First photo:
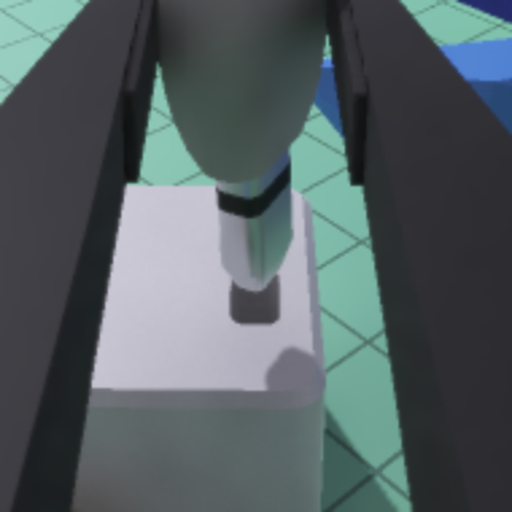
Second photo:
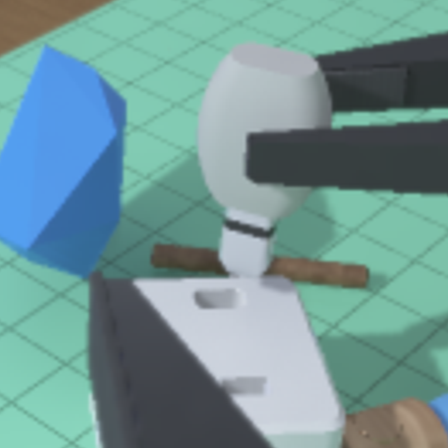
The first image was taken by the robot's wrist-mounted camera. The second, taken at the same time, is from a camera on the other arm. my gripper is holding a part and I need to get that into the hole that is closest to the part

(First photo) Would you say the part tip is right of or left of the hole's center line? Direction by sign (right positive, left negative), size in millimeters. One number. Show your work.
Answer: Leading end at (258, 273), hole at (255, 295)
Gap along the axis ≈ 7.0 mm
Pushed straight in, it lands at (258, 318)
Its miss has a component of 3.2 px right
Scale that way ≈ 7.82 px/mm
Offset = 3.2 / 7.82 = 0.4 mm
Final answer: 0.4

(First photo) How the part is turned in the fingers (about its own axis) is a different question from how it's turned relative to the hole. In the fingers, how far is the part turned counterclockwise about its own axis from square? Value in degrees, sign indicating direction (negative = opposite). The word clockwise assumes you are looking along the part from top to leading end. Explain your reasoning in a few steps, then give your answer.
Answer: Across its leading end, its midline runs from (245, 268) to (272, 277)
Square in the fingers, that would run from (243, 273) to (274, 272)
So it's rolled about 29° clockwise
Final answer: -29

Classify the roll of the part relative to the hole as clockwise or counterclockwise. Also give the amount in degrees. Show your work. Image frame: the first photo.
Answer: Across its leading end, its midline runs from (245, 268) to (272, 277)
Matched to the hole, that would run from (243, 273) to (274, 272)
So it's rolled about 29° clockwise
Final answer: 29° clockwise

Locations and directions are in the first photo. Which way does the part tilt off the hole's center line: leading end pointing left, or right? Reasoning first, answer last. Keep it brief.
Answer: Leading end at (258, 273)
30 mm back along its center line: (248, 58)
If it were straight, that would be at (262, 58)
The difference has a component of 14.1 px left
At about 8.76 px/mm, that's 14.1 / 8.76 = 1.6 mm
Its top leans asin(1.6 / 30) = 3° that way, so its leading end points right
Final answer: Right

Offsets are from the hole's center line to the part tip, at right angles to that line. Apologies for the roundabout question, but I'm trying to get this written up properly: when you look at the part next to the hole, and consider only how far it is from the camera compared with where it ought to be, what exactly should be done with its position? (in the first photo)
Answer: Move it farther from the camera

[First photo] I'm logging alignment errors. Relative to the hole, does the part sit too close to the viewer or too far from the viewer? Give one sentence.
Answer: It sits too close to the viewer.
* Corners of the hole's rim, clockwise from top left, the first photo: (231, 268), (279, 268), (281, 324), (230, 324)
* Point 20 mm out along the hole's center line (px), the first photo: (257, 164)
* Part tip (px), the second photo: (243, 270)
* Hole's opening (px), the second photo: (220, 298)
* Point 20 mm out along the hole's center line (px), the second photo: (229, 221)
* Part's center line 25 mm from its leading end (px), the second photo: (257, 174)
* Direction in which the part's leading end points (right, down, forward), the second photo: [0.01, 0.77, 0.64]
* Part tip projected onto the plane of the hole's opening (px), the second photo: (239, 296)

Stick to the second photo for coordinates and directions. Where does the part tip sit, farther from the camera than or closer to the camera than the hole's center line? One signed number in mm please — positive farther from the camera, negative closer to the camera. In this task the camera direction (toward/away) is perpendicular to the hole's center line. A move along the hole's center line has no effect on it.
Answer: 1.5

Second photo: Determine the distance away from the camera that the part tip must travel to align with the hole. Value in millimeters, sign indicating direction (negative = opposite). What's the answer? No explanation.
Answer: -1.5

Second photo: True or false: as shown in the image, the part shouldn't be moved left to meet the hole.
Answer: False

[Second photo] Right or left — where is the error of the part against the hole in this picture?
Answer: Right
